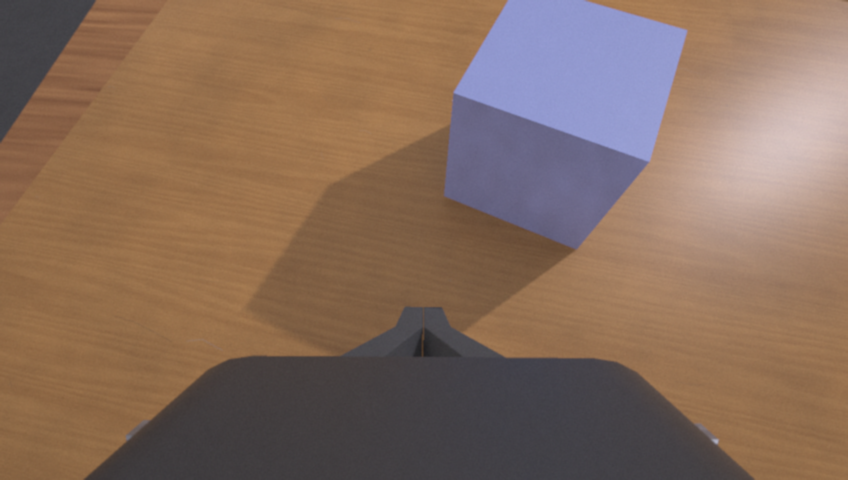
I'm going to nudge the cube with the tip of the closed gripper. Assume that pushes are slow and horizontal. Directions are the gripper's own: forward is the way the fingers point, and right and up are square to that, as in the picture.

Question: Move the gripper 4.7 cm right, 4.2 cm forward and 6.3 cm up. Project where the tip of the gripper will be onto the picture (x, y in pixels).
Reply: (528, 163)

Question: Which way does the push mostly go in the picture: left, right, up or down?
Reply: up

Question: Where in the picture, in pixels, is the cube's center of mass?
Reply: (549, 123)

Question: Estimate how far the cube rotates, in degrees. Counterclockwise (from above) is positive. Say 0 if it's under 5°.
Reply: 0

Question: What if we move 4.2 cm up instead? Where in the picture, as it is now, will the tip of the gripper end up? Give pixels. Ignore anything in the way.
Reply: (423, 217)

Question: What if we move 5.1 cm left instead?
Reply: (285, 329)

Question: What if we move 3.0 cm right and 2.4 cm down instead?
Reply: (502, 390)

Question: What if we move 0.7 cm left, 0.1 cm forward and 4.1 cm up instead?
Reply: (403, 218)

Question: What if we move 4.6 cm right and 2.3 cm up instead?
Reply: (551, 269)

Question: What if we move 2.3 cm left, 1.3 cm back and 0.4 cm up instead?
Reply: (354, 331)

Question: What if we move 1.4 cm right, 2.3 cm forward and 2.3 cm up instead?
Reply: (457, 257)
